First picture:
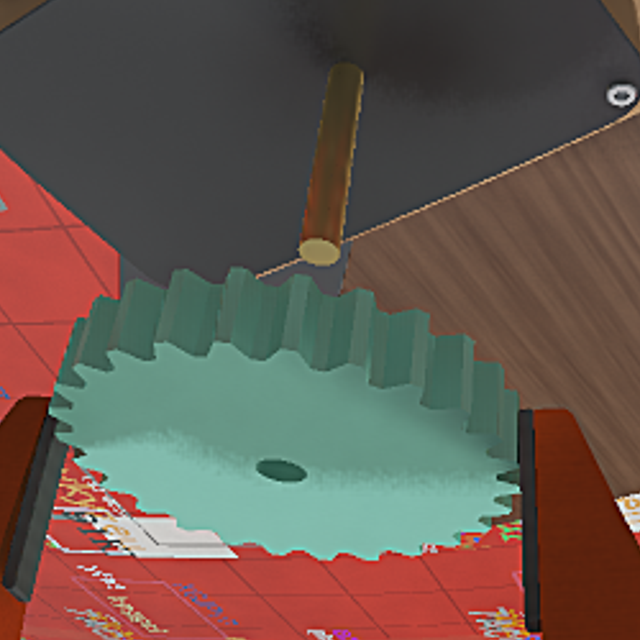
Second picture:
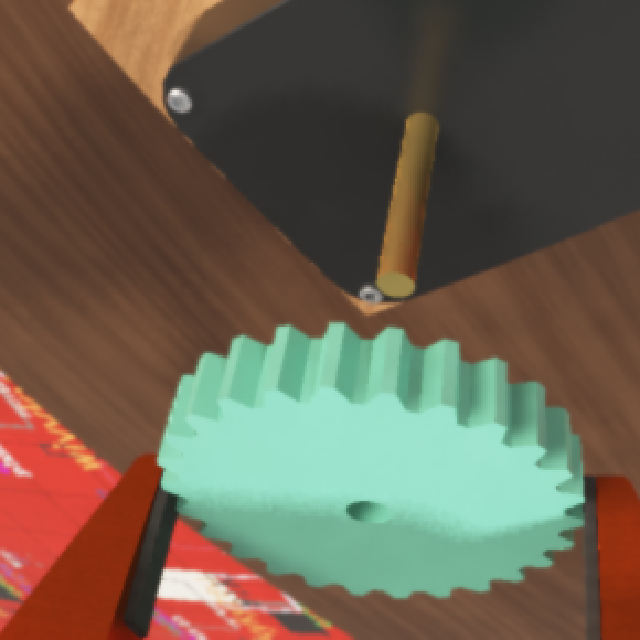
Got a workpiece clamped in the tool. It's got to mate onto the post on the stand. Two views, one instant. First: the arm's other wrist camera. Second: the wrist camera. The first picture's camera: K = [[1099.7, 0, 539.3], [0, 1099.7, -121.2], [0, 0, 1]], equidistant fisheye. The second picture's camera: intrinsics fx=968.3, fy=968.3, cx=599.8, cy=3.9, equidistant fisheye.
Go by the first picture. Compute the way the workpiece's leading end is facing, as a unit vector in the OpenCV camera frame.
[0.00, -0.54, 0.84]

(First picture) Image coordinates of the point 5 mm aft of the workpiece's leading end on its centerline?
[285, 445]

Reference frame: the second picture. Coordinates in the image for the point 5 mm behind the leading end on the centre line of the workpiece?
[371, 489]

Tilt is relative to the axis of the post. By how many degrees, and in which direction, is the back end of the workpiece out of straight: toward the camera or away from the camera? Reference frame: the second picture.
2°, toward the camera

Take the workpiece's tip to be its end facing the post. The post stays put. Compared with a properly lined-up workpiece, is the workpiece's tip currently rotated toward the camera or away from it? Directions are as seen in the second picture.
The tip is rotated 2° away from the camera.

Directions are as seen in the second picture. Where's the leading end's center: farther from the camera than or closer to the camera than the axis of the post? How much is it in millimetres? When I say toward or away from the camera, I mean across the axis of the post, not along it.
farther, 3.1 mm

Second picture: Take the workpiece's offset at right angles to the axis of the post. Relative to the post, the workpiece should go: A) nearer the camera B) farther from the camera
A

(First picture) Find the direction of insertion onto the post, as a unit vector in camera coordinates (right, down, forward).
[-0.03, -0.51, 0.86]

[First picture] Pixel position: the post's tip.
[319, 252]

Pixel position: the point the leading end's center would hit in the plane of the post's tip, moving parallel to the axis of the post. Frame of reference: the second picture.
[397, 300]

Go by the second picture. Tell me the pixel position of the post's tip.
[395, 284]

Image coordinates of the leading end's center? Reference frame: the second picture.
[375, 453]

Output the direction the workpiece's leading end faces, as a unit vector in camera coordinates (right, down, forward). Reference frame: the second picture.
[-0.06, -0.51, 0.86]

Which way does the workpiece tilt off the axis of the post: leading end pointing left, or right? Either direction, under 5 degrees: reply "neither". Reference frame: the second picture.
neither

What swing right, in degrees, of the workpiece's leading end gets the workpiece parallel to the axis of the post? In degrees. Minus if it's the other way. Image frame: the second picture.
1

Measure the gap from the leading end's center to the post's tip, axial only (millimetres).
24.0 mm

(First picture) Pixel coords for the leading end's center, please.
[291, 404]

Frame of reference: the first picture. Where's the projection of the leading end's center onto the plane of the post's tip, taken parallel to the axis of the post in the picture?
[316, 235]

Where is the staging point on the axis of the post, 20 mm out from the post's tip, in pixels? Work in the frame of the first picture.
[300, 389]
